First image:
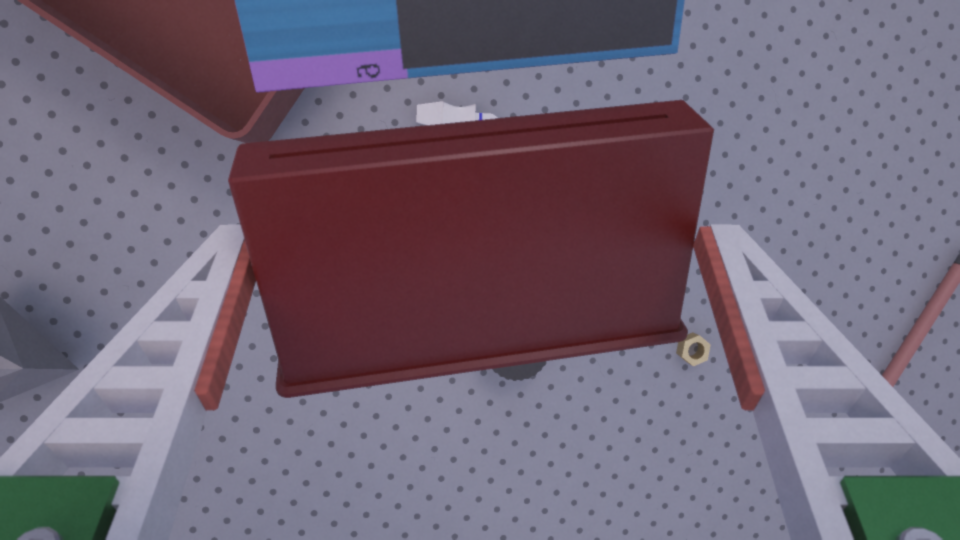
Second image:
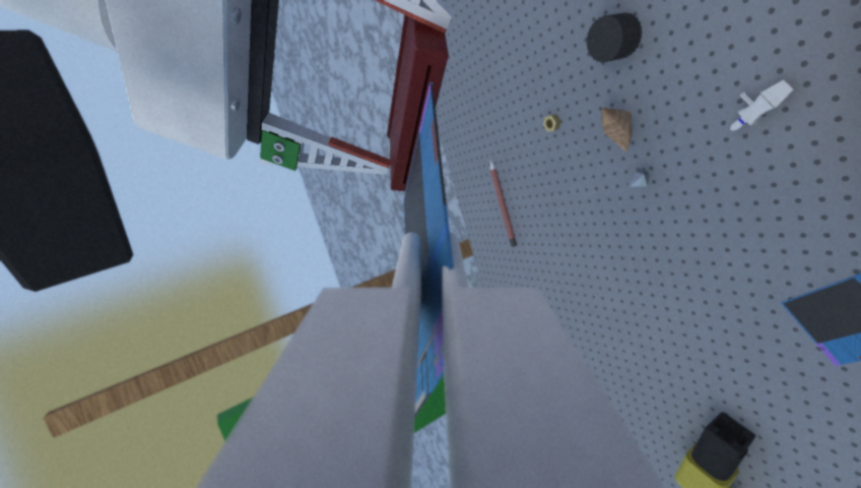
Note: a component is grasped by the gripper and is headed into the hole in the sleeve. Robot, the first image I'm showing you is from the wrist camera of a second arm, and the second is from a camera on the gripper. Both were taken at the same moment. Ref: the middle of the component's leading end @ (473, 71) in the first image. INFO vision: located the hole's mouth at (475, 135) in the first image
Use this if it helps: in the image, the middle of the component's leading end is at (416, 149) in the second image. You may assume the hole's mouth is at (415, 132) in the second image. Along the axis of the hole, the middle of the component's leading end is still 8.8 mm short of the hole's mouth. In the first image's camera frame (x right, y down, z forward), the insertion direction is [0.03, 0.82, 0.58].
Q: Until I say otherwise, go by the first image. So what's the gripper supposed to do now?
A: It's lined up and straight, so guide it straight in.
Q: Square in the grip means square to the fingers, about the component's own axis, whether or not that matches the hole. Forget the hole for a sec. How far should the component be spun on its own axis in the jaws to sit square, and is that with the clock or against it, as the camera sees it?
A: 12 degrees against the clock
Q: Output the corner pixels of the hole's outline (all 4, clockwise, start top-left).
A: (278, 153), (658, 114), (662, 118), (277, 158)
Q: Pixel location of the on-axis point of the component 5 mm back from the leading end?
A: (472, 32)
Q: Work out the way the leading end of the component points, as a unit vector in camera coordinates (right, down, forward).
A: [0.03, 0.82, 0.58]
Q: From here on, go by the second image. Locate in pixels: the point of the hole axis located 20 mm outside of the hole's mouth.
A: (417, 170)
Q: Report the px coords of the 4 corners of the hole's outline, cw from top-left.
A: (427, 67), (431, 68), (406, 182), (403, 182)
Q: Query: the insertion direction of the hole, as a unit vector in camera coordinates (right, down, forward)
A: [-0.06, -0.80, 0.59]
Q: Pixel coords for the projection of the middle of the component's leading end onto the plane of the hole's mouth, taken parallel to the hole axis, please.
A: (415, 133)
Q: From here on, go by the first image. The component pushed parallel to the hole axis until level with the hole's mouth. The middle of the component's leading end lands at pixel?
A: (476, 135)
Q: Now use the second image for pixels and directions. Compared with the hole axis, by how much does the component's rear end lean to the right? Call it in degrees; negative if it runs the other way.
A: 0
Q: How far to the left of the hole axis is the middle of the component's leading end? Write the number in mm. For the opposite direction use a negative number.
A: 0.1
